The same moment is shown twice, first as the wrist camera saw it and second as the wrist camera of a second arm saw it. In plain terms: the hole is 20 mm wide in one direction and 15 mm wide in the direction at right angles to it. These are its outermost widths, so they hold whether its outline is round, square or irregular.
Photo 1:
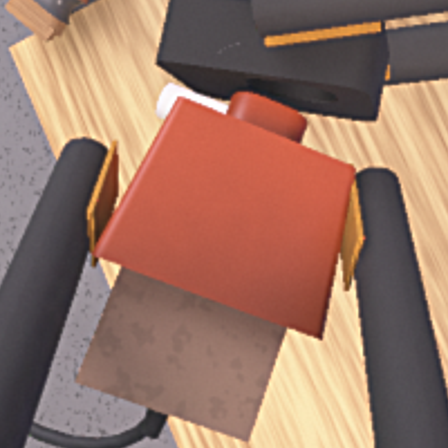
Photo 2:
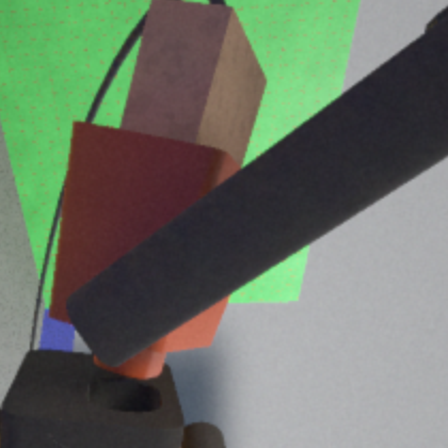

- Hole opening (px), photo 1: (290, 91)
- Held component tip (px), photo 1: (270, 108)
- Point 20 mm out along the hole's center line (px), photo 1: (272, 181)
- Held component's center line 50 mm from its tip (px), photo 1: (187, 331)
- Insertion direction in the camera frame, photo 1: [0.20, -0.98, 0.09]
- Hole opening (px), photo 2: (124, 394)
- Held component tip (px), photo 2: (127, 368)
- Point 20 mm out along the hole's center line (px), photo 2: (134, 300)
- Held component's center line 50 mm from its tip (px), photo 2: (193, 125)
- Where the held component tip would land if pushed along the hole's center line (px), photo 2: (124, 388)
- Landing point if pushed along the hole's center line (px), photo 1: (274, 88)
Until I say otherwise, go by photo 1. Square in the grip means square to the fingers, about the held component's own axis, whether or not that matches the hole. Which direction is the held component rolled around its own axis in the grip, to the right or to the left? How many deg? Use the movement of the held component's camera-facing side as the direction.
Right, 9°
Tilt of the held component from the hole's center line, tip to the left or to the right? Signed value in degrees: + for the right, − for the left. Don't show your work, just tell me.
8
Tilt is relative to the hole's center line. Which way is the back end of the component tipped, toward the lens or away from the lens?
Toward the lens
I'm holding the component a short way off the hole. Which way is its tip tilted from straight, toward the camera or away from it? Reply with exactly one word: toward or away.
away
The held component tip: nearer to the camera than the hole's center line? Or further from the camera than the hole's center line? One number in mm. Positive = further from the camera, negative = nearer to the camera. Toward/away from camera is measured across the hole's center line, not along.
1
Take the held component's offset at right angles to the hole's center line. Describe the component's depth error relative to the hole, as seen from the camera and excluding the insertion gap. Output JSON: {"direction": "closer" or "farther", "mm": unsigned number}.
{"direction": "farther", "mm": 1}
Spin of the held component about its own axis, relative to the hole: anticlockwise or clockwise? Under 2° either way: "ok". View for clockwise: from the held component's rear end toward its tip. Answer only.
Clockwise
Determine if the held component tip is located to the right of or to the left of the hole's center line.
Left
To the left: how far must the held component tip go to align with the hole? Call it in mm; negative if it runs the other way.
-3
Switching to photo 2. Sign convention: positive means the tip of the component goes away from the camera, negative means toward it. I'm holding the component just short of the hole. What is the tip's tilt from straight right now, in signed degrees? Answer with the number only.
-7
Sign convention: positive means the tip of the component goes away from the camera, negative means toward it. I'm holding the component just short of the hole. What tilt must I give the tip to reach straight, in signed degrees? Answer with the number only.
7
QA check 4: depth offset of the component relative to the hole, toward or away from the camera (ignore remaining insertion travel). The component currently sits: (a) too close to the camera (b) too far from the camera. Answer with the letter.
b
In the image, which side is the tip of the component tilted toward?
Left
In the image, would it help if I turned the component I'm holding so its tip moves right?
Yes
